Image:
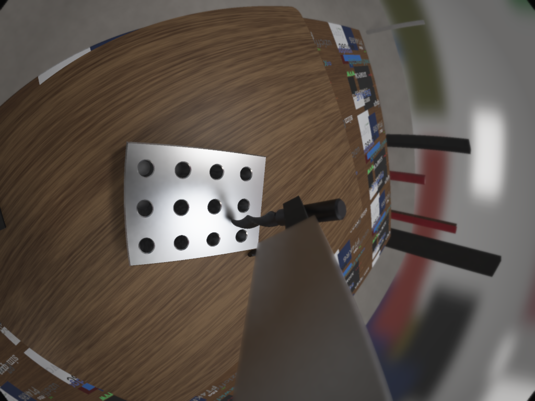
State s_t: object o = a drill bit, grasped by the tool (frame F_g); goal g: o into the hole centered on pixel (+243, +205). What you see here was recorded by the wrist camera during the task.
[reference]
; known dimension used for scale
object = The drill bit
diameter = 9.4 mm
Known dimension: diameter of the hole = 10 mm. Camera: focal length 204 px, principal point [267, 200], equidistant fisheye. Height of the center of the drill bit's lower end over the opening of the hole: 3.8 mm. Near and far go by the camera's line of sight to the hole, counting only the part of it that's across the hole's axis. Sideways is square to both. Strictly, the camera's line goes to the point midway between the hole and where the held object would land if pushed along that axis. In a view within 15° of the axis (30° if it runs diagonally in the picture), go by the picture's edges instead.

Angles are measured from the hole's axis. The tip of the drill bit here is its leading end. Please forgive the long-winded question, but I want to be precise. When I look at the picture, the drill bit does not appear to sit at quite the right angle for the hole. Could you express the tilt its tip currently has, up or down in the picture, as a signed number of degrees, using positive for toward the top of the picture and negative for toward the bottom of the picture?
-17.3°

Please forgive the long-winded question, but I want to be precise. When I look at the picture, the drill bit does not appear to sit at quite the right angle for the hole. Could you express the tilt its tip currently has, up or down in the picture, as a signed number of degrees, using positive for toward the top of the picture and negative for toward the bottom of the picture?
-17.3°

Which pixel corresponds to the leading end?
[236, 223]

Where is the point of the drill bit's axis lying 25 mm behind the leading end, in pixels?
[256, 220]

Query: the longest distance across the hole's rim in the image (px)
13

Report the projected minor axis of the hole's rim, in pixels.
11

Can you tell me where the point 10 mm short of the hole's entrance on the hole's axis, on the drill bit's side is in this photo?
[251, 208]

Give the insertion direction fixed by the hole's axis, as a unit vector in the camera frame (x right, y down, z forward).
[-0.62, -0.16, 0.76]

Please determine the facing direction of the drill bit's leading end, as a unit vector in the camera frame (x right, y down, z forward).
[-0.64, 0.15, 0.75]

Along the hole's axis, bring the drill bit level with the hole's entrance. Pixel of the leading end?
[233, 222]

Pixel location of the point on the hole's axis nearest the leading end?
[246, 206]

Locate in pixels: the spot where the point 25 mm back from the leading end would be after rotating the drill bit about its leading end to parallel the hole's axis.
[255, 233]
